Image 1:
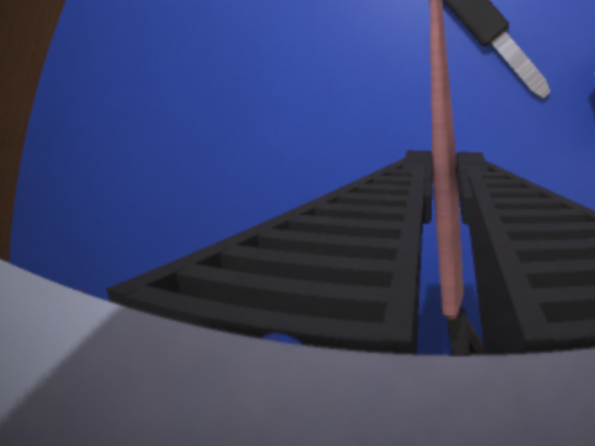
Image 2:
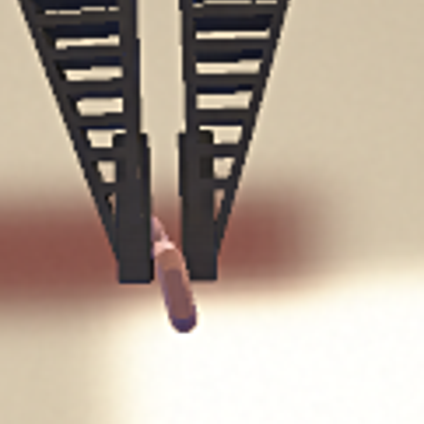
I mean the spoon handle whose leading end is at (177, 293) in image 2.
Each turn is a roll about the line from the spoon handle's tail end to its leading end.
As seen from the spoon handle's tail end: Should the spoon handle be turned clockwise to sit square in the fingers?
no
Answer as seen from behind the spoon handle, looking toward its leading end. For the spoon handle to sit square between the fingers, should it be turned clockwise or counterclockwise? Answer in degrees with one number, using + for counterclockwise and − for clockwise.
12
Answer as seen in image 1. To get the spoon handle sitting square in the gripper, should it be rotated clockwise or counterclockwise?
counterclockwise
